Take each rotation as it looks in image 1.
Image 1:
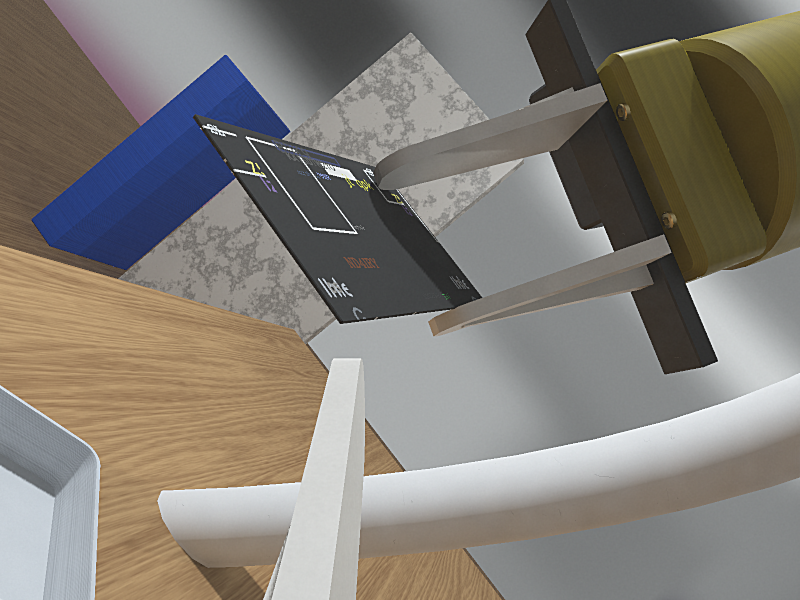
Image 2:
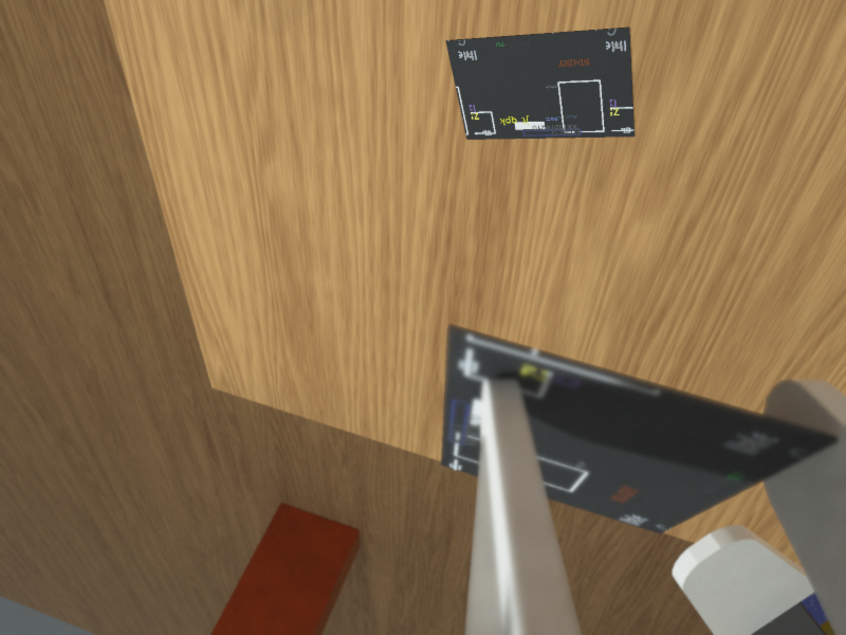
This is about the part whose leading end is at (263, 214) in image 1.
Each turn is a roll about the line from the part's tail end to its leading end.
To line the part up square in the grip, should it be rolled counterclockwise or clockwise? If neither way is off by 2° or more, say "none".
clockwise

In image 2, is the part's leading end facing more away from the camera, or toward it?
away
